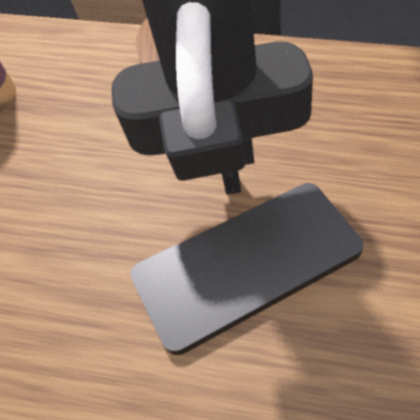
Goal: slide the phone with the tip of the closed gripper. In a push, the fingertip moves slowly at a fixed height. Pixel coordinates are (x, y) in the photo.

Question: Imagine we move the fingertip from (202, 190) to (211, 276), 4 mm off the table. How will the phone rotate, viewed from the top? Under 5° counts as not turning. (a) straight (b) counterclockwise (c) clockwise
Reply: b
